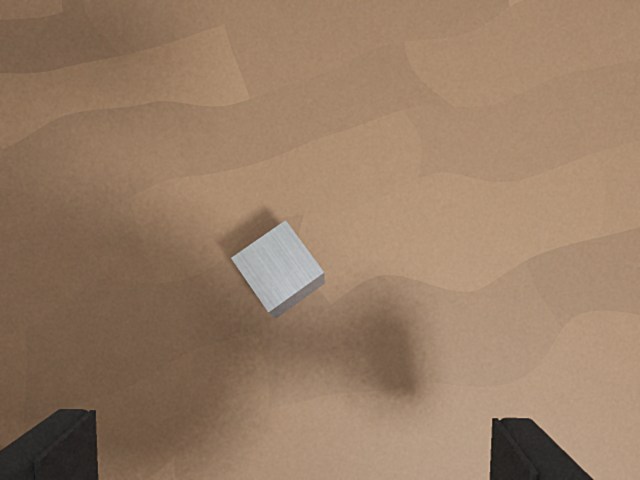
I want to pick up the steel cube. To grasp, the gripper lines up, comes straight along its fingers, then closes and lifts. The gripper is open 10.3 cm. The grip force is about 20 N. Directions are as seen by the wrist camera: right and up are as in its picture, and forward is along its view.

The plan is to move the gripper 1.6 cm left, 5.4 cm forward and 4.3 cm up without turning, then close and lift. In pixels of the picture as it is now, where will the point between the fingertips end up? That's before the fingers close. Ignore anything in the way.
(256, 278)

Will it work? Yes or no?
Yes
